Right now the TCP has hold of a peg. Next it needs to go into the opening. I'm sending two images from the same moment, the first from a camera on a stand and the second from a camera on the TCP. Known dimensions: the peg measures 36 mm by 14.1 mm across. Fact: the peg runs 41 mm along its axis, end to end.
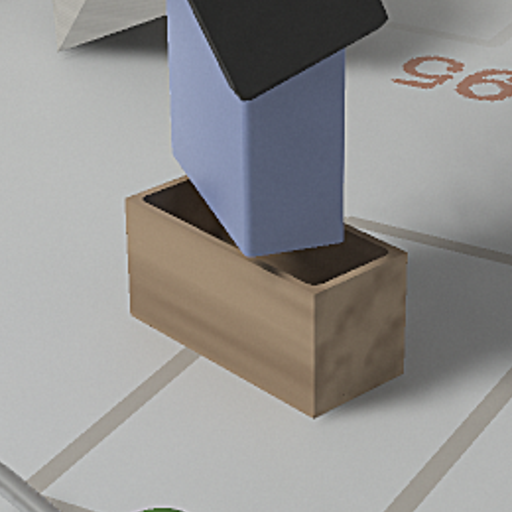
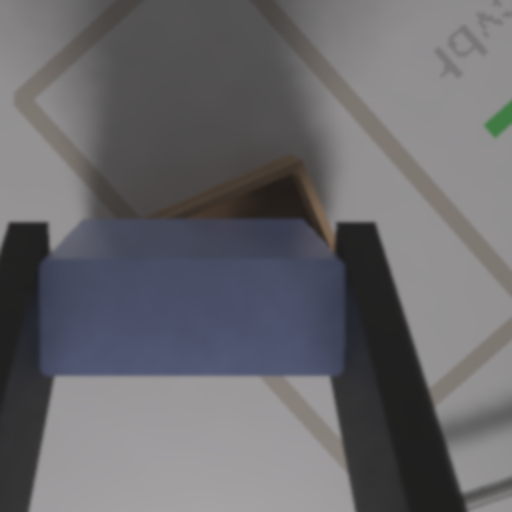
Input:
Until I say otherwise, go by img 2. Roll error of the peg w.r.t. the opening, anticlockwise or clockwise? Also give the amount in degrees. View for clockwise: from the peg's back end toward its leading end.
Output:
Clockwise, 24 degrees
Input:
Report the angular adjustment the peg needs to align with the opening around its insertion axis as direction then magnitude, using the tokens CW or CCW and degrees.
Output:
CCW 24
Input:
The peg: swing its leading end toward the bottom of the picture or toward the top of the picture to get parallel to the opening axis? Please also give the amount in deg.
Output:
0 degrees
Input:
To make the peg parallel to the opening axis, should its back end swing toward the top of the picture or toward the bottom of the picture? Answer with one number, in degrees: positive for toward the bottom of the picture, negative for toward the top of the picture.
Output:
0
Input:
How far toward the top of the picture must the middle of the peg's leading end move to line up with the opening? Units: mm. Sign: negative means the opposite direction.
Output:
0
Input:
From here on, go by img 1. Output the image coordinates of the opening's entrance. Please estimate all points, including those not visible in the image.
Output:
(262, 224)
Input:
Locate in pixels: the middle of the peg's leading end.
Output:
(254, 194)
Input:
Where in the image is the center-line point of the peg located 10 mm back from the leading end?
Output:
(253, 129)
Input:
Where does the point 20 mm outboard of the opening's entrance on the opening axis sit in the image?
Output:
(261, 92)
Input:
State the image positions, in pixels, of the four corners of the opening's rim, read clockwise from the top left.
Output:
(138, 198), (216, 168), (393, 252), (314, 287)
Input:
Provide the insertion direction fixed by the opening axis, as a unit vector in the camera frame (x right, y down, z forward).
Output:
[0.00, 0.87, 0.50]
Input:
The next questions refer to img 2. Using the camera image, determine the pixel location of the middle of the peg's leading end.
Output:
(192, 263)
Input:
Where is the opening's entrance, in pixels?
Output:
(210, 258)
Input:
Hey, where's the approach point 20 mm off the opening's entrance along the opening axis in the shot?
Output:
(213, 280)
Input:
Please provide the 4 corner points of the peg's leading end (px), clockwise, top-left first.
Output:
(78, 218), (306, 218), (305, 306), (78, 307)
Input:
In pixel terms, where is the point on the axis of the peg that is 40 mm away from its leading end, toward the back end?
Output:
(192, 316)
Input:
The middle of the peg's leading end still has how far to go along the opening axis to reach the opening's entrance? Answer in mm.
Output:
3 mm
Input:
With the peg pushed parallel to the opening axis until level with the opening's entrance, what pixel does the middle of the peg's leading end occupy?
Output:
(192, 259)
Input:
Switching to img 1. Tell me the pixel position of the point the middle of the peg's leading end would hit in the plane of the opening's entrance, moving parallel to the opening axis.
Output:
(254, 215)
